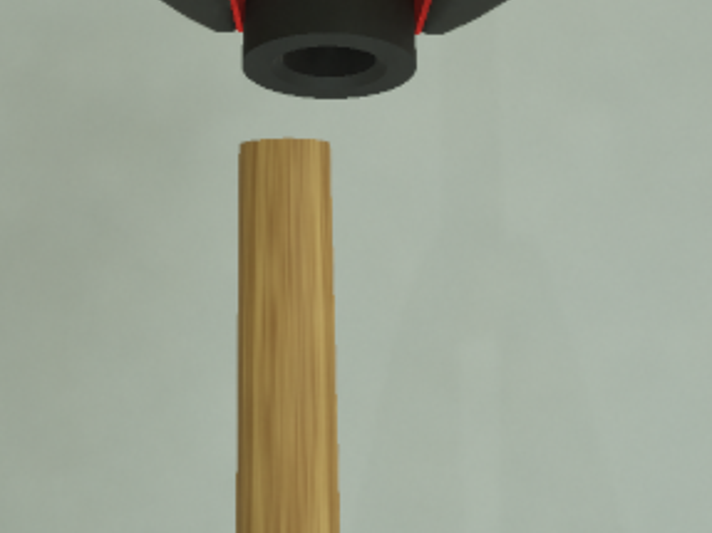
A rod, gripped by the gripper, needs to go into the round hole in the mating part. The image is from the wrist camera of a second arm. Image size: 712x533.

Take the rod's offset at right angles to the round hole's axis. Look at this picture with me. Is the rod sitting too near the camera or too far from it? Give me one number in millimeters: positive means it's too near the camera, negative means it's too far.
-4.1 mm
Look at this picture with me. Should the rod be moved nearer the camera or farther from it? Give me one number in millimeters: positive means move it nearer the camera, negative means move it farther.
+4.1 mm
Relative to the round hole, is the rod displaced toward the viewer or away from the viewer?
Away from the viewer
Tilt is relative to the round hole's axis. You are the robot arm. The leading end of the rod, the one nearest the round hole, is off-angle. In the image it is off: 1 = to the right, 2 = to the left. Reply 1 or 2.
2
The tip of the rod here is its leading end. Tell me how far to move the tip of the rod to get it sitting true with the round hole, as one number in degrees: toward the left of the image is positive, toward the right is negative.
-2°
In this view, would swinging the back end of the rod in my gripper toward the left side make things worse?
No
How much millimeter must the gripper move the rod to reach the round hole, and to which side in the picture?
7.9 mm to the right
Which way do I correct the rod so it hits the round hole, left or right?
right
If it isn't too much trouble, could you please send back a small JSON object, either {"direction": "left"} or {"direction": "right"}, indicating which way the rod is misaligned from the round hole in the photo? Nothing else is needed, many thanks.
{"direction": "left"}
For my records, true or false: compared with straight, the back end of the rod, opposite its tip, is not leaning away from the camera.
False
